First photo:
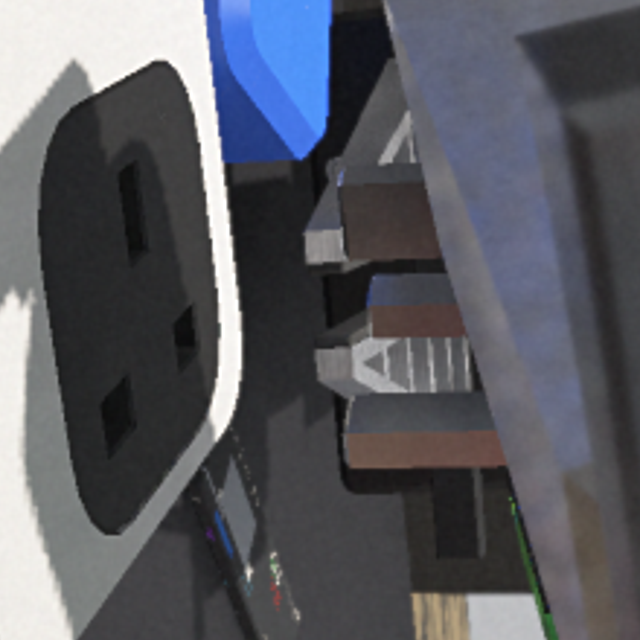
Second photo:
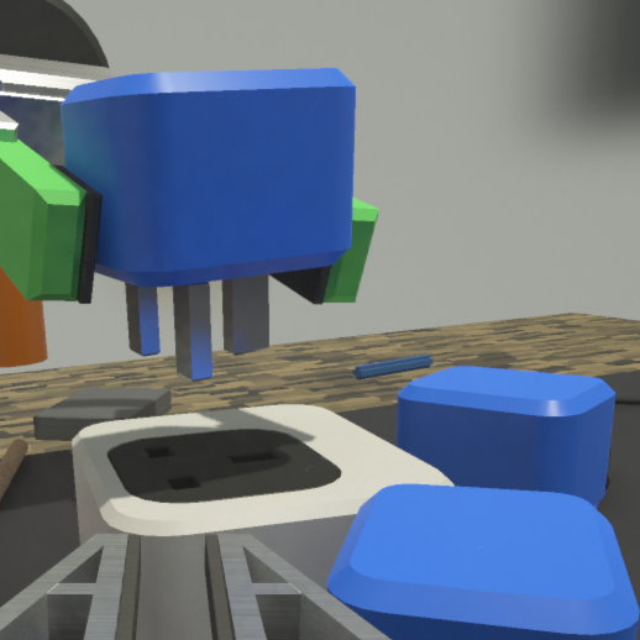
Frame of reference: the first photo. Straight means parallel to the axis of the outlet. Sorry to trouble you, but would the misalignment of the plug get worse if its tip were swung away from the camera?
No
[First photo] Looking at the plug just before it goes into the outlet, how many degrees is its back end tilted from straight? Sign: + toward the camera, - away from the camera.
-4°
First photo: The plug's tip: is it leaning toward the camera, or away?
toward
